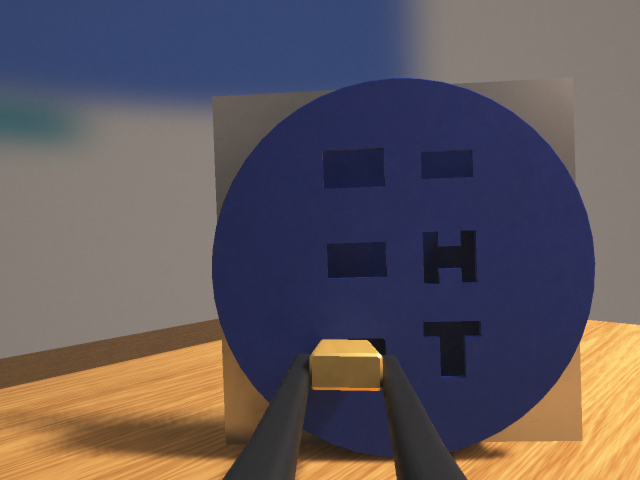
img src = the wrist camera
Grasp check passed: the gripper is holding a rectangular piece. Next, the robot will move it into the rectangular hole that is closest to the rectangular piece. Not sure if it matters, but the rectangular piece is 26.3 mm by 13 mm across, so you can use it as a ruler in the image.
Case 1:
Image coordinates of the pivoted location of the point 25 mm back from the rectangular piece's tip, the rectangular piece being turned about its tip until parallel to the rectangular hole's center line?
(344, 366)
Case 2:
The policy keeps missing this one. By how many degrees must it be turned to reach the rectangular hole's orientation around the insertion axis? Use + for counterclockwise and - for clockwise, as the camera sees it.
2°
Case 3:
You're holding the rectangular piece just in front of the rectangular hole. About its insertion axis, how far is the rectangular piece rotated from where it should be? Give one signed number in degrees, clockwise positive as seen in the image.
+2°
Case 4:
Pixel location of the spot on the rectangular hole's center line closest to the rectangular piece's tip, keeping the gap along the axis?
(360, 352)
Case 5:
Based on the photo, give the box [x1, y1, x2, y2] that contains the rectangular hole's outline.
[334, 338, 385, 364]
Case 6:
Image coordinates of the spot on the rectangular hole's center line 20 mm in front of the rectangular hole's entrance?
(361, 362)
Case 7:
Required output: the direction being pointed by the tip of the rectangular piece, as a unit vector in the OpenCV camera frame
[0.05, 0.16, 0.99]
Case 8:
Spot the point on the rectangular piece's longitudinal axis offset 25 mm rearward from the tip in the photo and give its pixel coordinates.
(344, 357)
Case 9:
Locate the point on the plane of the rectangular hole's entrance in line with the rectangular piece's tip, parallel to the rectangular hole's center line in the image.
(344, 351)
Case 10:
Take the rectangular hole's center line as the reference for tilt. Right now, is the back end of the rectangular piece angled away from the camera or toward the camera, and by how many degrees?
Toward the camera, 10 degrees
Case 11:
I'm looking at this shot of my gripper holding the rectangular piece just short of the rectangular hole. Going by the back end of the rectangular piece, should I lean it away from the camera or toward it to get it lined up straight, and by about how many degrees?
Away from the camera, 10°
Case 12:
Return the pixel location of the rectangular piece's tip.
(344, 352)
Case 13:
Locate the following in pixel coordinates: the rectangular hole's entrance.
(360, 351)
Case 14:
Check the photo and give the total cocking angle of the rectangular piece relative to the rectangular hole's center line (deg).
10
